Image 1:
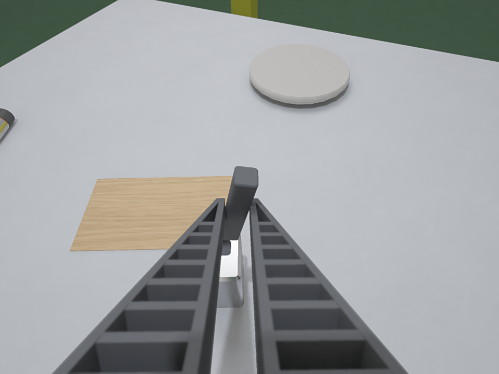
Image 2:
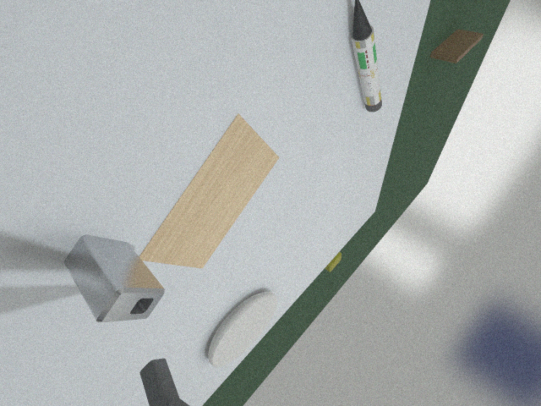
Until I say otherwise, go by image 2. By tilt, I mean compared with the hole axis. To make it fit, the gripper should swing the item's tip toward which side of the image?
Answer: Left
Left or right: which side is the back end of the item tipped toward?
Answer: Left
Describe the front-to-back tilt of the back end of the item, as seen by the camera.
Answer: Leaning away from the camera
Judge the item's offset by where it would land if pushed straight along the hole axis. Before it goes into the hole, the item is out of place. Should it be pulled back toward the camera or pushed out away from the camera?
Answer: Pushed out
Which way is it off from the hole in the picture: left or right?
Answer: Left
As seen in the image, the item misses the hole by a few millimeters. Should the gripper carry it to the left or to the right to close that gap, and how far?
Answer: To the right, 10 mm
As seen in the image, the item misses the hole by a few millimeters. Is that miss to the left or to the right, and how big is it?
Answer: To the left, 10 mm
